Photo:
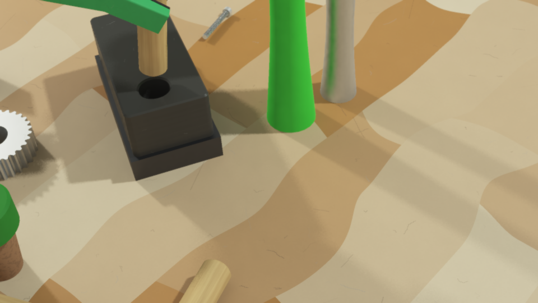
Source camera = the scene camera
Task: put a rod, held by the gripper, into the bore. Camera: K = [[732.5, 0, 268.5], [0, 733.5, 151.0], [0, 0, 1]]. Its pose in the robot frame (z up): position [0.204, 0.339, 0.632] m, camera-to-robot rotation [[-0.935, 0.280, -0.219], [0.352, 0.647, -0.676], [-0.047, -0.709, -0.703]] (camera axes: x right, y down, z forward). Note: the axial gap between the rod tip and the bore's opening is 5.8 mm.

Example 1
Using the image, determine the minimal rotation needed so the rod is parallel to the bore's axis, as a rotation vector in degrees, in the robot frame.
[3, 7, 0]

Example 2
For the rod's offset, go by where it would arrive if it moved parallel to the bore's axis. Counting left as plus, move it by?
1.2 mm

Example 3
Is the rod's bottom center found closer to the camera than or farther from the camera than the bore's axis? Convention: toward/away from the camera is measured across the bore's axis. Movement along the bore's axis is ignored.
Farther

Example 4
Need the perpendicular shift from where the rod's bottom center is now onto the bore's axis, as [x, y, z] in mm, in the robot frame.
[1.7, 4.4, 0.0]

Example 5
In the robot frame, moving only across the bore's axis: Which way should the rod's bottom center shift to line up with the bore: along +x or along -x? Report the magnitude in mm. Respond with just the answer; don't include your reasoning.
+x, 1.7 mm

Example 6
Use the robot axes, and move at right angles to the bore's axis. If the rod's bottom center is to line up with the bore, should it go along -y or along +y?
+y

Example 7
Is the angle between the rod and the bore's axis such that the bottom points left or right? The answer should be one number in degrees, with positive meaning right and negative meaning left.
-7.6

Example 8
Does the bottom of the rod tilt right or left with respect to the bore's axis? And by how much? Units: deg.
Left, 7.6 deg

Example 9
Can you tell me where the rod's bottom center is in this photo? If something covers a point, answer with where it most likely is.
(153, 69)

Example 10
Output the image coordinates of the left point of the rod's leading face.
(141, 70)

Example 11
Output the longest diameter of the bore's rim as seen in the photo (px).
32 px

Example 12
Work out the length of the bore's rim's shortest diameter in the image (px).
20 px

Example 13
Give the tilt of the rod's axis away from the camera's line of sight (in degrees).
51.3 deg

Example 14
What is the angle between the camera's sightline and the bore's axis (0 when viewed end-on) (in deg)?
51.4 deg

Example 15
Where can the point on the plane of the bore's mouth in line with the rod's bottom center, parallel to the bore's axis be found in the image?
(155, 80)
